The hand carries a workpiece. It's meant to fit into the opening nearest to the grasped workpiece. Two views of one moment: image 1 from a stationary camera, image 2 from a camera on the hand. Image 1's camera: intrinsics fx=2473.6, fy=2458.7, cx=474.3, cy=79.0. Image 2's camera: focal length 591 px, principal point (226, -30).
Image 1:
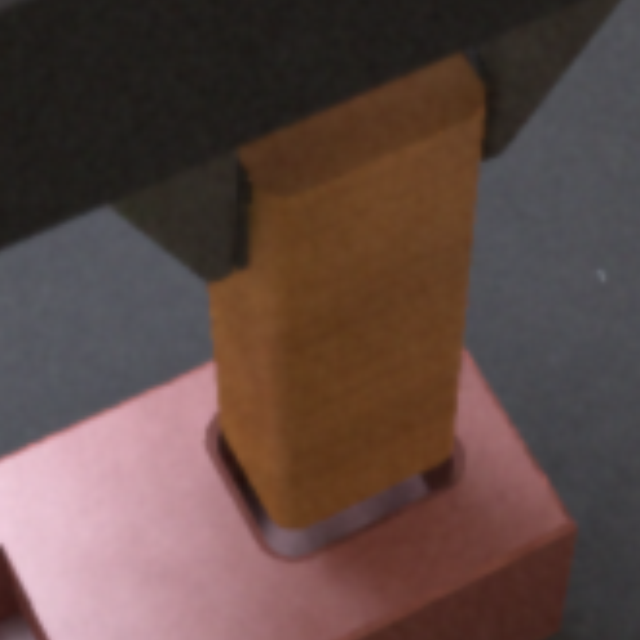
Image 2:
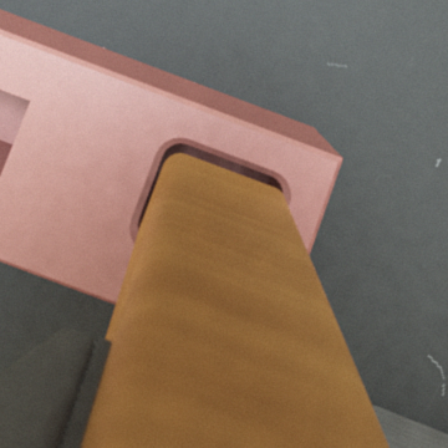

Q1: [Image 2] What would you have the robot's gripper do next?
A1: It's lined up and straight, so guide it straight in.
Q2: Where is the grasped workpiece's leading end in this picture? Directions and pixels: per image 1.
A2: (336, 430)
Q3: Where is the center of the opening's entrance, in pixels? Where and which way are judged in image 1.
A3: (335, 448)
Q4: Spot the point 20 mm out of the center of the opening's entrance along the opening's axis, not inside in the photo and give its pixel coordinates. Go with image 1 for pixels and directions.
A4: (334, 369)
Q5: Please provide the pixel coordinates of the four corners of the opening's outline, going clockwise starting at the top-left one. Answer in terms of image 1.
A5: (205, 426), (387, 341), (465, 470), (280, 562)
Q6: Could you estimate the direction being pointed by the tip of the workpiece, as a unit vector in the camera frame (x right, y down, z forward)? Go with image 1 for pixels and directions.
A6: [-0.05, 0.56, 0.82]
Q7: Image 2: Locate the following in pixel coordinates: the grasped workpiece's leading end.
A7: (212, 220)
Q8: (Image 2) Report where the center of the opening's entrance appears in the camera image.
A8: (210, 211)
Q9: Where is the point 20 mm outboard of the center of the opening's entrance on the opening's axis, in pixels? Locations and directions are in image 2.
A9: (211, 255)
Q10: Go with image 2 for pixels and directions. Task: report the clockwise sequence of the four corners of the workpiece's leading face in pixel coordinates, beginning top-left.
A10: (169, 148), (291, 193), (255, 294), (132, 248)
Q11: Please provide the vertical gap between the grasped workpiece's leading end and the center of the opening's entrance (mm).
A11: 4.6
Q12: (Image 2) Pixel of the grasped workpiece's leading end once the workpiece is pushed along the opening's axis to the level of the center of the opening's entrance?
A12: (211, 212)
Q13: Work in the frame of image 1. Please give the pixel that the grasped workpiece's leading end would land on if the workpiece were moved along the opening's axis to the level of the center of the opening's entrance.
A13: (336, 448)
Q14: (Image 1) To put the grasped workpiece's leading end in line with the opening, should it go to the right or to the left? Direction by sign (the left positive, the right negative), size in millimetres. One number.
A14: +0.2
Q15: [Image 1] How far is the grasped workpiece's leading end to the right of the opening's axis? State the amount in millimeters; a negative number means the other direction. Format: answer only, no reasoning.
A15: +0.2
